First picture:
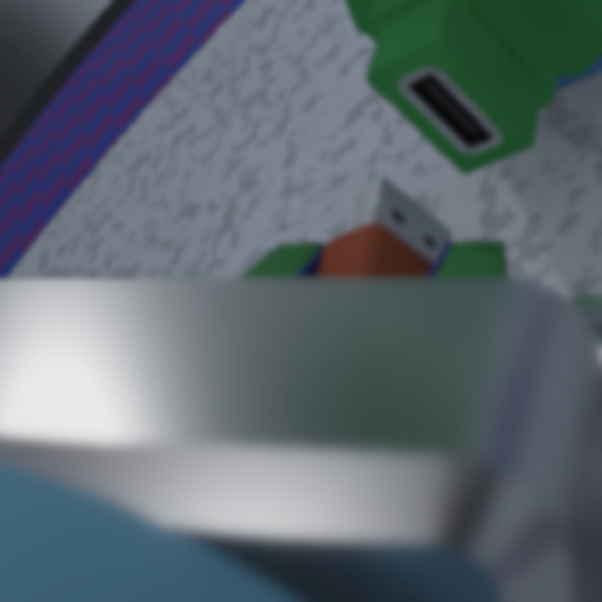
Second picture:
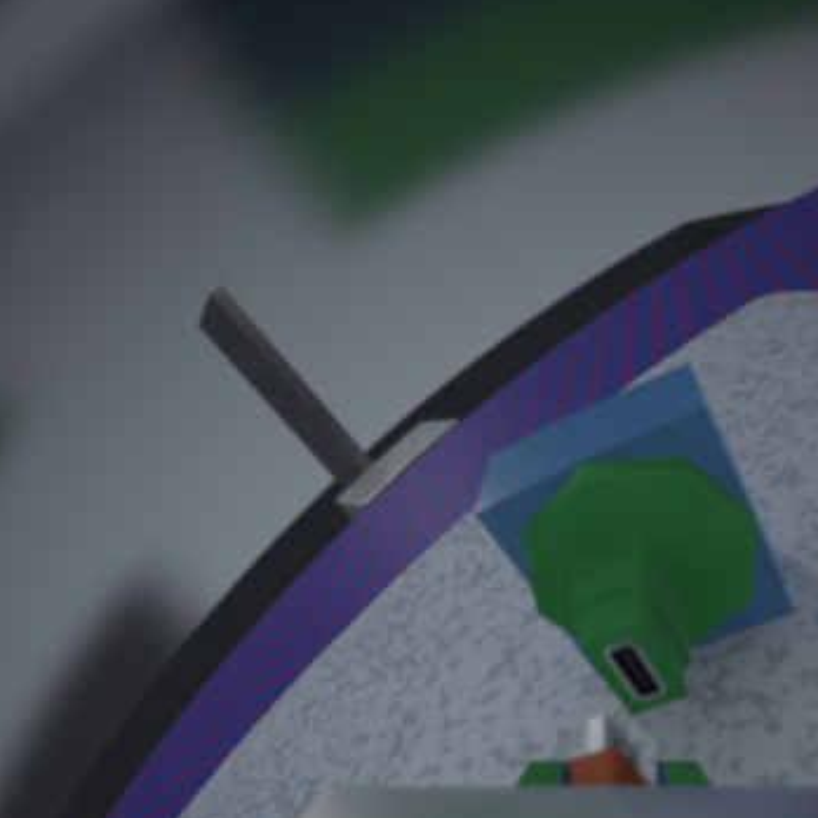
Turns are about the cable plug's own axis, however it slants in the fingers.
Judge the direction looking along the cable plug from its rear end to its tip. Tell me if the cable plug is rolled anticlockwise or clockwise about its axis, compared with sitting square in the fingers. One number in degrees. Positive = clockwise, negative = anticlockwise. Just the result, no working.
-29
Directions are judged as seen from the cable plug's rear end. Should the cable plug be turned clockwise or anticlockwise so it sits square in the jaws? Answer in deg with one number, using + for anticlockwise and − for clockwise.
-29
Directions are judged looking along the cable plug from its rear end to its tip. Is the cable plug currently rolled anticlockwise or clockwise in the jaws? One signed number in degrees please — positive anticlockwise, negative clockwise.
29
